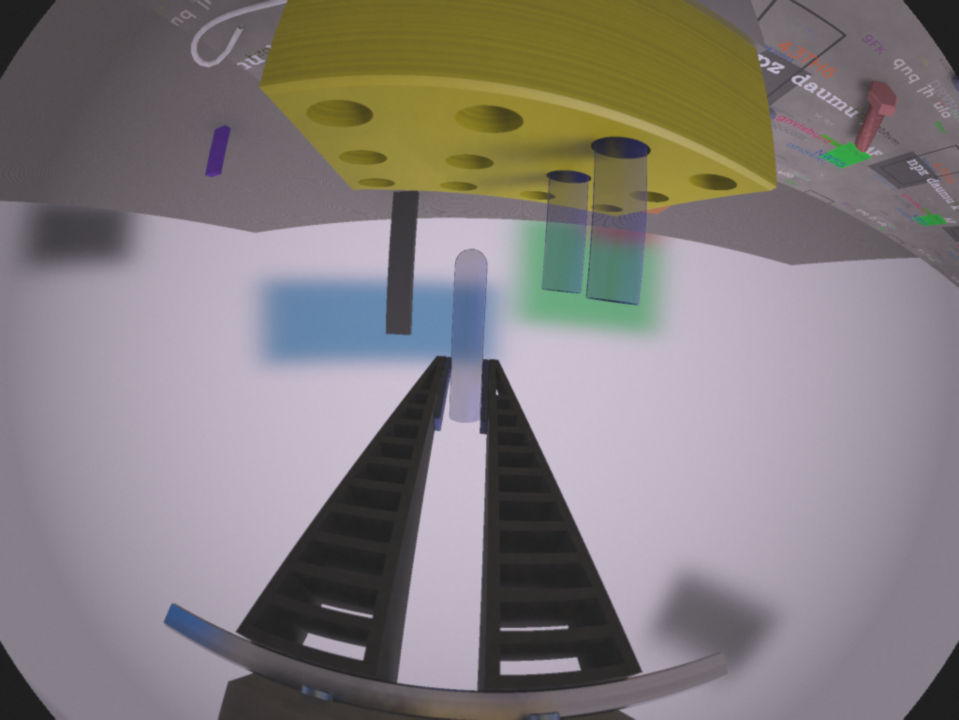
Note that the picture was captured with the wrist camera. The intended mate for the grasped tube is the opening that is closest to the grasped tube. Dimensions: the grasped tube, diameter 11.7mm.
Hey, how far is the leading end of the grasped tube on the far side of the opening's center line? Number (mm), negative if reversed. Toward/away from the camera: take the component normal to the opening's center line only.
+2.1

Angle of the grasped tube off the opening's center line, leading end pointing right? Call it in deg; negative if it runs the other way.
-0.8

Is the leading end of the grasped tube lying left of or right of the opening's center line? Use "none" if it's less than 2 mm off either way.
right

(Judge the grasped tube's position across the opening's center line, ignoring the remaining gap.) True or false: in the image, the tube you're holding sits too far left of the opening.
False

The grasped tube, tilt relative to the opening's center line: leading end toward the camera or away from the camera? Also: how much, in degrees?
away, 5.0 deg
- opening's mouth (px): (458, 186)
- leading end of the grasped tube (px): (472, 249)
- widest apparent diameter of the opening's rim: 38 px
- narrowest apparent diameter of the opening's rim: 9 px
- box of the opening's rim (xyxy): [439, 181, 477, 190]
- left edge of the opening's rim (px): (439, 185)
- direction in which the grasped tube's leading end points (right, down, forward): [0.05, -0.99, -0.16]
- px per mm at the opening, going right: 2.8
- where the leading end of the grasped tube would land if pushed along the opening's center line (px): (476, 188)
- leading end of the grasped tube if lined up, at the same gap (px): (454, 247)
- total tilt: 5.0 deg
